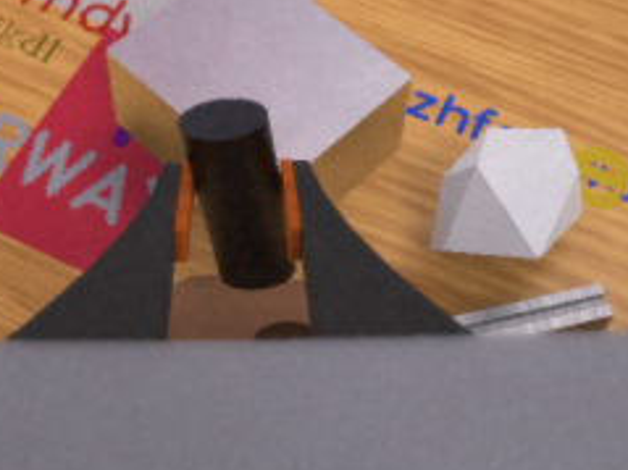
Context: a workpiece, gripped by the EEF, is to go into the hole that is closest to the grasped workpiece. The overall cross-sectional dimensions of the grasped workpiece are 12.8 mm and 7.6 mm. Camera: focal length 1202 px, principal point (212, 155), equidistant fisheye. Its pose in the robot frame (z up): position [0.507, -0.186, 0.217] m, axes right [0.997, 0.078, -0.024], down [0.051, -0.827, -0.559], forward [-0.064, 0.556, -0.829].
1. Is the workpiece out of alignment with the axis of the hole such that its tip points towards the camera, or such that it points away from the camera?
towards
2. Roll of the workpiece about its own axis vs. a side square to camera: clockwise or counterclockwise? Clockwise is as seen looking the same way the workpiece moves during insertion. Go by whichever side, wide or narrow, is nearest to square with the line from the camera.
clockwise
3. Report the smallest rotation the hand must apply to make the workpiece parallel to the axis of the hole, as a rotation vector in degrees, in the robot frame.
[5, 8, 0]
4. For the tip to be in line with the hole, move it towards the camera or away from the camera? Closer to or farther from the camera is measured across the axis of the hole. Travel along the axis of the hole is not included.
towards
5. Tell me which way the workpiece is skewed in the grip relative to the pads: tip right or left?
right
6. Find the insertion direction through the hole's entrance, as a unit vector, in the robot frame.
[0.00, 0.00, -1.00]
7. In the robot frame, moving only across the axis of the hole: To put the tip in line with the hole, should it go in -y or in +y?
-y
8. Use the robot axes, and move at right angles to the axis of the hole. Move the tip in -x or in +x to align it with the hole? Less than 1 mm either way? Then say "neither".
+x
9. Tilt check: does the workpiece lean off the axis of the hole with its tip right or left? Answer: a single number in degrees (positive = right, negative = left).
8
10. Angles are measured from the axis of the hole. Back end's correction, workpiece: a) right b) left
a
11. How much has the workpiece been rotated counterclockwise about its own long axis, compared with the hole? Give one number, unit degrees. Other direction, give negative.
4
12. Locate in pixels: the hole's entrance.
(290, 341)
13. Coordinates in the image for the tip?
(257, 270)
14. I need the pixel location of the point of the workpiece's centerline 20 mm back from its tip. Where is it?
(240, 196)
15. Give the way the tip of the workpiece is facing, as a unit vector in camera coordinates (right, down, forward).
[0.16, 0.63, 0.76]
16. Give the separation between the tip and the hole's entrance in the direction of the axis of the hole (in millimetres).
21.5
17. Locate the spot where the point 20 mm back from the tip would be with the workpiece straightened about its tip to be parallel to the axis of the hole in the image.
(258, 206)
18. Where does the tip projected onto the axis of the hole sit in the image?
(294, 285)
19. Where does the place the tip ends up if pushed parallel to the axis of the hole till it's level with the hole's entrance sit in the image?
(256, 327)
